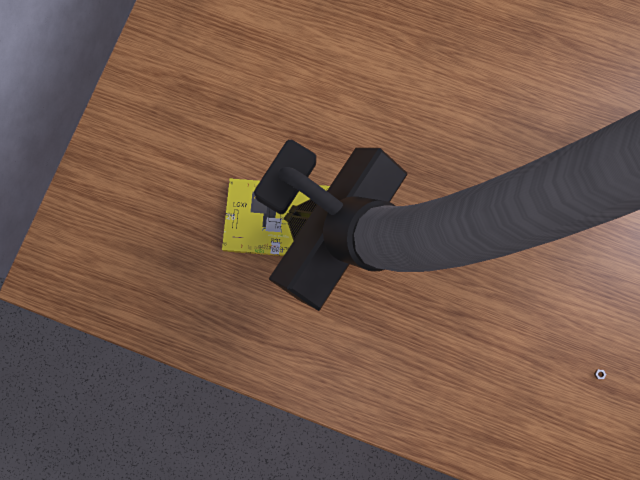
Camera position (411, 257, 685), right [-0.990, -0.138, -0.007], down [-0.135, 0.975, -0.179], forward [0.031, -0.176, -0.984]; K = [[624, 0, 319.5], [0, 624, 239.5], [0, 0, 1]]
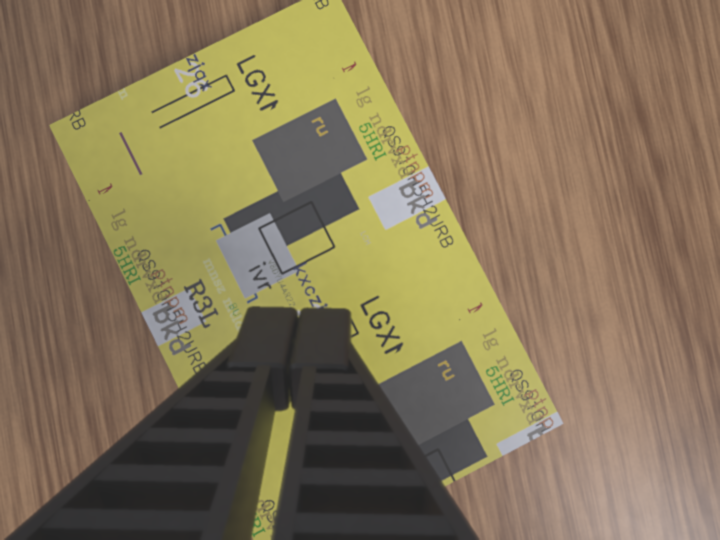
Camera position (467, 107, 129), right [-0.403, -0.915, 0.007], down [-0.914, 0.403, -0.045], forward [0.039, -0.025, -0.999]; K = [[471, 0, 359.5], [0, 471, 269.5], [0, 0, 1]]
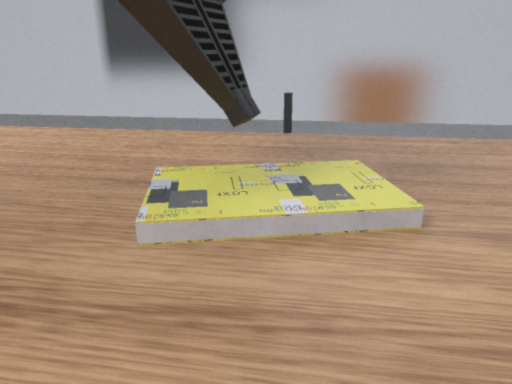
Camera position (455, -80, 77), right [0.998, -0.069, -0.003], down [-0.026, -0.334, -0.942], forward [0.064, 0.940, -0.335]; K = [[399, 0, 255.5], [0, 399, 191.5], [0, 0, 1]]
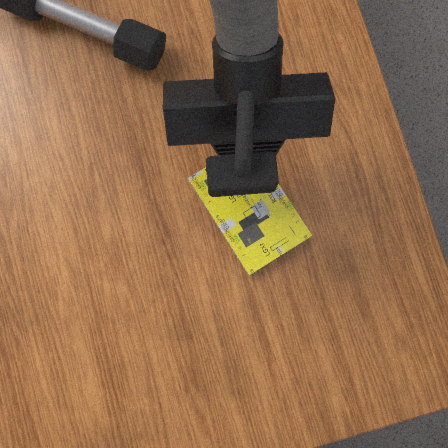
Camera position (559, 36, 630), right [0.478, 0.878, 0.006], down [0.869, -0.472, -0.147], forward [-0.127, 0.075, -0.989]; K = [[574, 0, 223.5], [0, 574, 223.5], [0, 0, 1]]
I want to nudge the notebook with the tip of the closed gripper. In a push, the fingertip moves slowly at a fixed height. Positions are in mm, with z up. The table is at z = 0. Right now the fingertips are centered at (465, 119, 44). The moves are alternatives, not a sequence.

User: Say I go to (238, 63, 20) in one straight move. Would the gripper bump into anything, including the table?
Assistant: Yes.

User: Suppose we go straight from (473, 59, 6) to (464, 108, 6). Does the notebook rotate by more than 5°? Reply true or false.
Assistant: true

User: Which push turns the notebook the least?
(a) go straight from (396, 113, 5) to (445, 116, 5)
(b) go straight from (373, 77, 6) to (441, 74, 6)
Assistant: (a)
